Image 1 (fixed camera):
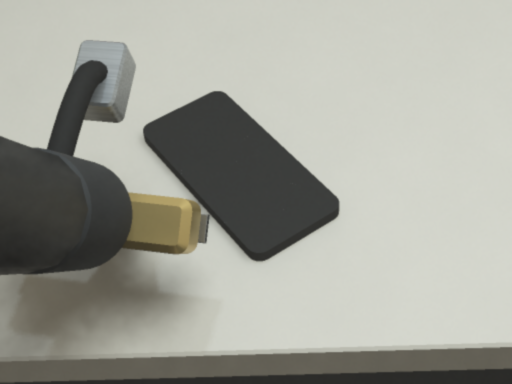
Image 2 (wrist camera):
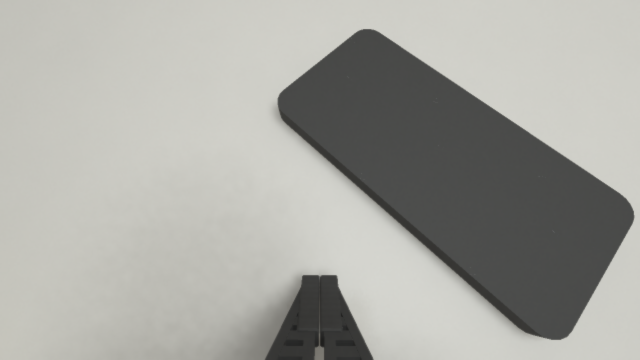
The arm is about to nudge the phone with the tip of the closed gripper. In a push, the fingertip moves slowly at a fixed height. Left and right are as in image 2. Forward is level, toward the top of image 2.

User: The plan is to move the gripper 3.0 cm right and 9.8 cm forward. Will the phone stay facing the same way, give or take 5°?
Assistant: No

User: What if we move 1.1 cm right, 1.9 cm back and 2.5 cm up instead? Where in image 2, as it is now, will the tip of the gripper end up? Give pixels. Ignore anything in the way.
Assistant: (358, 351)

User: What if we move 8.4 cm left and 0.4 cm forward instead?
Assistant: (115, 272)
